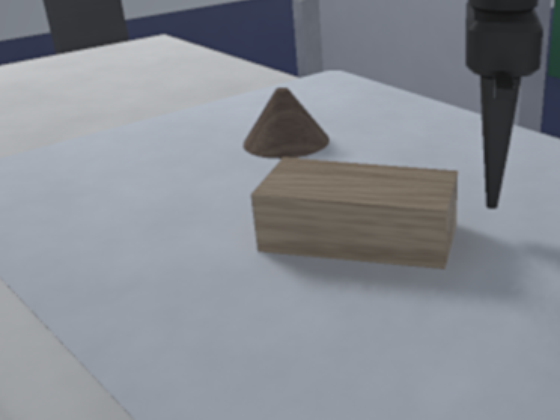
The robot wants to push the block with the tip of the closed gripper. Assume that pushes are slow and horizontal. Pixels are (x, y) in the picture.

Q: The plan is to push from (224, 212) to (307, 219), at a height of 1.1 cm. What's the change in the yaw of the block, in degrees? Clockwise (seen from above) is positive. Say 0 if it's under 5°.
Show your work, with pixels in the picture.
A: In the picture, it goes mostly right.
The center of mass is at (359, 210). Projected to the push's height, it's at (360, 224).
The push's line passes through the center of mass.
Pushing right, through the center of mass, slides it with almost no turn.
Answer: 0
